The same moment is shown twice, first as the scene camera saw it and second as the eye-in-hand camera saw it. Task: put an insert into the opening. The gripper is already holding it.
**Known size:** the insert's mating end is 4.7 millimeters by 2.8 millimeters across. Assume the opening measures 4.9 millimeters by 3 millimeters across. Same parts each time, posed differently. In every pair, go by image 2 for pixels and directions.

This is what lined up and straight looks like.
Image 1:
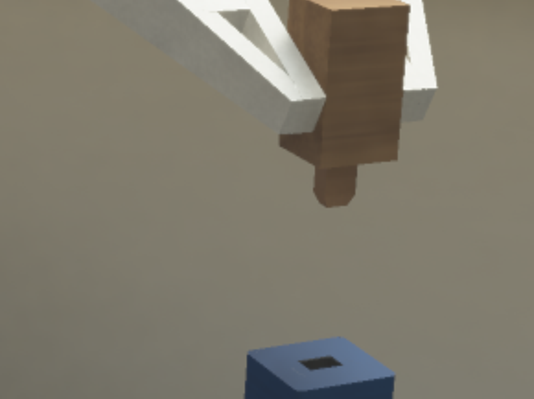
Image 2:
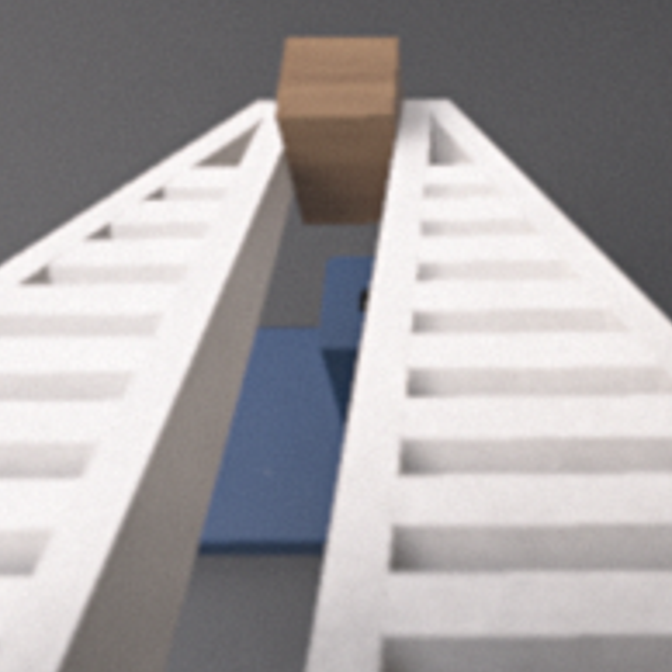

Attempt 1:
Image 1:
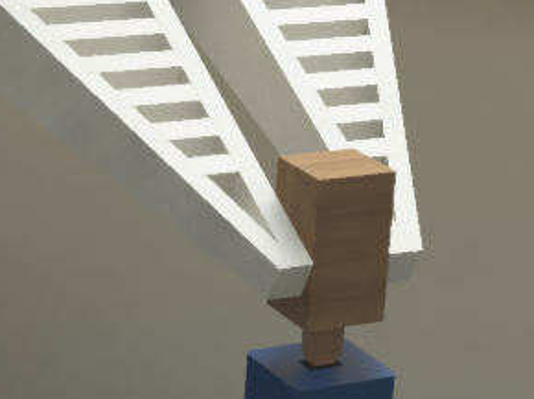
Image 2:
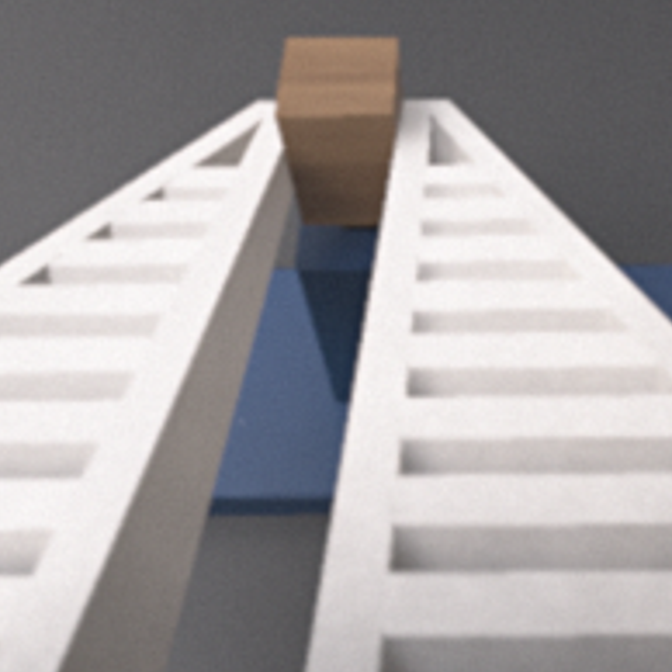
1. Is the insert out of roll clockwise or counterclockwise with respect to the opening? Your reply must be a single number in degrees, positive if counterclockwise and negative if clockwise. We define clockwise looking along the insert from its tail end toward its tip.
0
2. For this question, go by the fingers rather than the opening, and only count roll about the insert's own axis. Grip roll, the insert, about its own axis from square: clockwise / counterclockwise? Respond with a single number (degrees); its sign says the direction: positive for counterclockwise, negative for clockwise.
0
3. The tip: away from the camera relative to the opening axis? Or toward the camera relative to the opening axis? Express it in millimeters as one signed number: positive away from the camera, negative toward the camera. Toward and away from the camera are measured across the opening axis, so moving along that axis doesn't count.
0.0
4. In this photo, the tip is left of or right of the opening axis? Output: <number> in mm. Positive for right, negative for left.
0.0
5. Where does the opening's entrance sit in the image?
[363, 218]
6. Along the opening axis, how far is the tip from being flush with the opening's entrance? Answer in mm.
0.2 mm
